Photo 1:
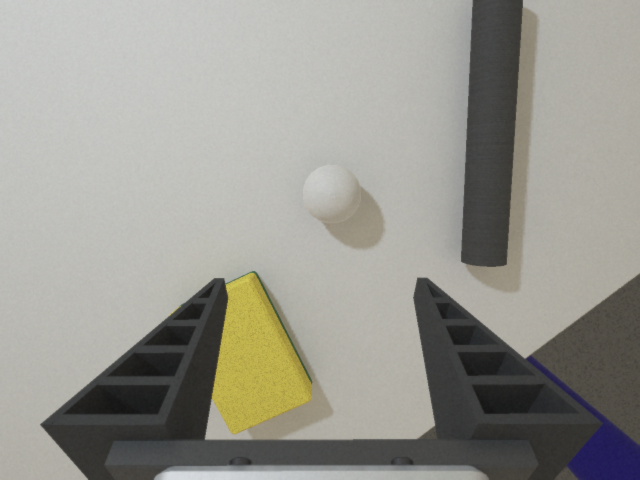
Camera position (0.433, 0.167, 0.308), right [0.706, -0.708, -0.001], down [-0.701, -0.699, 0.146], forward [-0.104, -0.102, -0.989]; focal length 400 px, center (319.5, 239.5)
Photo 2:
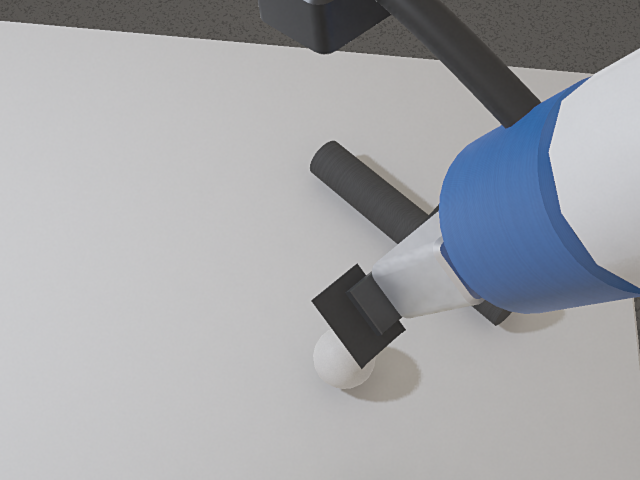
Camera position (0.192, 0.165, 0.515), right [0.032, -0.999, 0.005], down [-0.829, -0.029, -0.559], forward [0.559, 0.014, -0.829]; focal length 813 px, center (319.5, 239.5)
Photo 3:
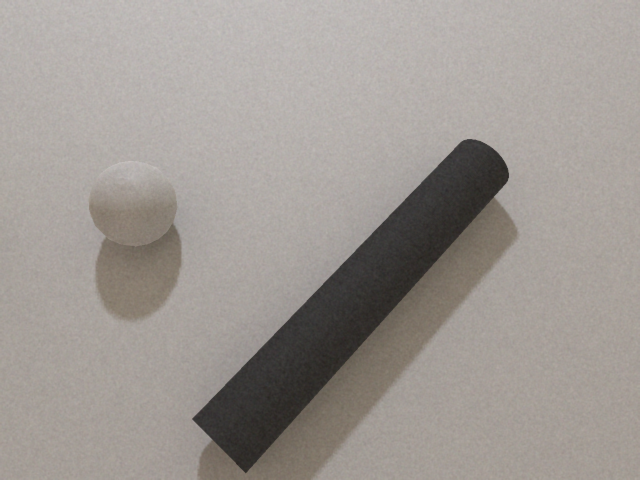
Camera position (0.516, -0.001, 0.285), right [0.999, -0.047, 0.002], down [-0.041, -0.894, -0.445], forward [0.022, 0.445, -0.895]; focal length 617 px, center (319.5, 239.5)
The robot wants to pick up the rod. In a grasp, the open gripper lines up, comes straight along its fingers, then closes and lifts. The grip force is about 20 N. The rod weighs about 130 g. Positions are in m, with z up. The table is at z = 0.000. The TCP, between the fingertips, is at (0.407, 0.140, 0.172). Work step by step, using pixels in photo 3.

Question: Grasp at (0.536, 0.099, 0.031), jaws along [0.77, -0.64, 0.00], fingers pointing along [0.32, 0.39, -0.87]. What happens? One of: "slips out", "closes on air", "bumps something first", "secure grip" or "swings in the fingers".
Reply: Open fingertips: (294, 250) and (416, 334)
Their height above the table: 0.031 m
Way in: clear.
The fingers overlap it by 0.003 m from their tips.
They meet a corner or a slope.
That's too steep for friction to hold.
Answer: slips out
